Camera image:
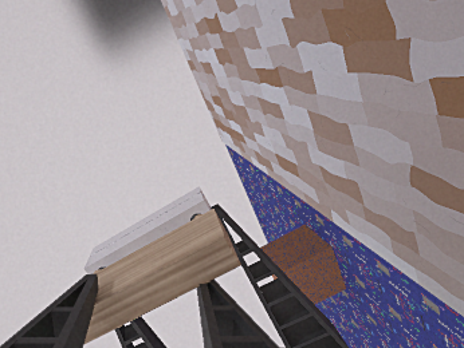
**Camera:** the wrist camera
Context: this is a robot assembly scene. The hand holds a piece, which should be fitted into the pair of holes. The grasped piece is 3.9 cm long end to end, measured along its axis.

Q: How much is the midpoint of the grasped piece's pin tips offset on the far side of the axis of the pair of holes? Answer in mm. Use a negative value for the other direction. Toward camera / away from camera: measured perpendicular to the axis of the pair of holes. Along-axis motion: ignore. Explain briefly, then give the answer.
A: Leading end at (148, 248), pair of holes at (149, 247)
Gap along the axis ≈ 9.0 mm
Pushed straight in, it lands at (149, 240)
Its miss has a component of 7.2 px nearer to the camera
Scale that way ≈ 2.27 px/mm
Offset = 7.2 / 2.27 = 3.2 mm
=> -3.2

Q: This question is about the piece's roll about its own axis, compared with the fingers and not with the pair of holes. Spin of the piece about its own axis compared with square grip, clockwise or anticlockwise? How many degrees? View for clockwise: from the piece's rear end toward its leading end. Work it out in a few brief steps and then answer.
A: Across its leading end, its midline runs from (94, 278) to (206, 217)
Square in the fingers, that would run from (83, 249) to (214, 247)
So it's rolled about 29° anticlockwise
=> 29° anticlockwise

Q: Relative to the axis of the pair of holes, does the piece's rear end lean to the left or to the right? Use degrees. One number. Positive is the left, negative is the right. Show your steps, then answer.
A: Leading end at (148, 248)
30 mm back along its center line: (145, 283)
If it were straight, that would be at (144, 283)
The difference has a component of 0.2 px to the right
At about 3.15 px/mm, that's 0.2 / 3.15 = 0.1 mm
Its rear end leans asin(0.1 / 30) = 0° that way
=> 0

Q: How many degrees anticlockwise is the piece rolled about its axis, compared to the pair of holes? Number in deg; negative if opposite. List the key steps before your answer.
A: Across its leading end, its midline runs from (94, 278) to (206, 217)
Matched to the pair of holes, that would run from (94, 278) to (206, 216)
So it's rolled about 1° clockwise
=> -1

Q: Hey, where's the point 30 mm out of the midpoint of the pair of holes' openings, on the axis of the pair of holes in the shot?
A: (146, 280)
